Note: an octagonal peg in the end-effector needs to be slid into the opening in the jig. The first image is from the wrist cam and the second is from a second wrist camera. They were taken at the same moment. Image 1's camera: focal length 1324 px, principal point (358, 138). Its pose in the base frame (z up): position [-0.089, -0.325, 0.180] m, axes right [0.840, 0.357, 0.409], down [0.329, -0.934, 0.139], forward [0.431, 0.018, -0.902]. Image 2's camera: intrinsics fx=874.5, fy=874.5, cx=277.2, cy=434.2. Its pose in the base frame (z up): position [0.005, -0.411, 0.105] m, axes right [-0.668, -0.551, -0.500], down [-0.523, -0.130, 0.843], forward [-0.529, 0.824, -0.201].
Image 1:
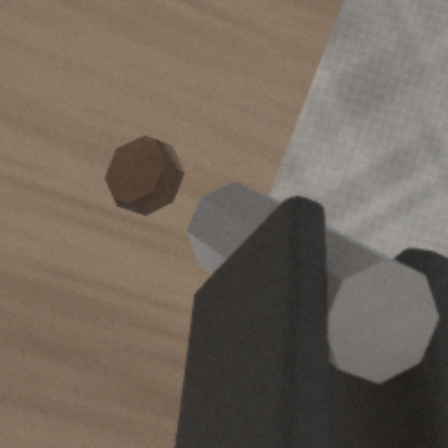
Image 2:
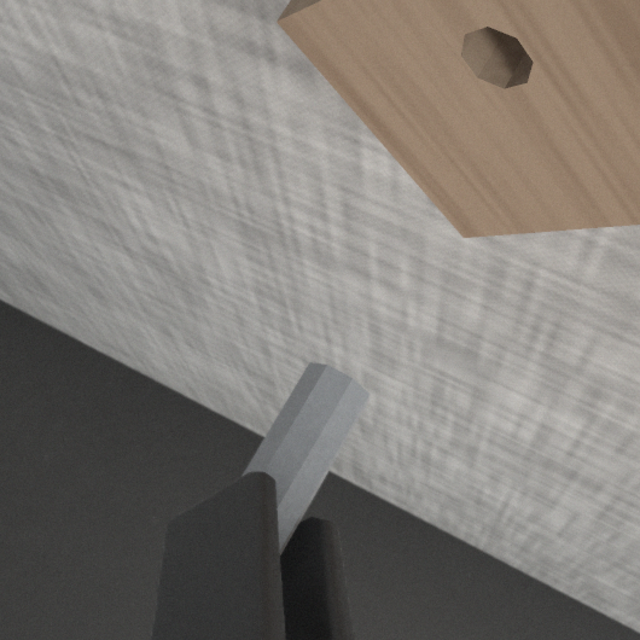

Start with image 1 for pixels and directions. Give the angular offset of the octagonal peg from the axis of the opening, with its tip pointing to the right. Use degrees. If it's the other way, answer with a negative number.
0
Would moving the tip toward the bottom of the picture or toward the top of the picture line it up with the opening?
down
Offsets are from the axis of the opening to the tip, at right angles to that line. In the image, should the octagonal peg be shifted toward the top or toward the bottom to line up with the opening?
Toward the bottom
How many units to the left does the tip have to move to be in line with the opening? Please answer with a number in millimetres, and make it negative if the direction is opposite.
-4
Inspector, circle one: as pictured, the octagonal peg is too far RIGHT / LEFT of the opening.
Left
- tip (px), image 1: (233, 229)
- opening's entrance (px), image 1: (145, 175)
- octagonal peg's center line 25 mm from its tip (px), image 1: (355, 305)
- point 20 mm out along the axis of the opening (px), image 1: (197, 208)
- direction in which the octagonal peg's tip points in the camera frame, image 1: [-0.41, -0.14, 0.90]
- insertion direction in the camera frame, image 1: [-0.41, -0.14, 0.90]
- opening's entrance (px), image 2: (496, 58)
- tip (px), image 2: (339, 382)
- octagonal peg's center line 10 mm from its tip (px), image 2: (294, 458)
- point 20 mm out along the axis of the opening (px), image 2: (416, 193)
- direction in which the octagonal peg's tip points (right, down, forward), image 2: [0.50, -0.84, 0.20]
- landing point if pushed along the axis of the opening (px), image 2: (510, 89)
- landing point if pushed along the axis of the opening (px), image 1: (110, 153)
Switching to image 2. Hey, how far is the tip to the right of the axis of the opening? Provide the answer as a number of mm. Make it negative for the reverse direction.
3
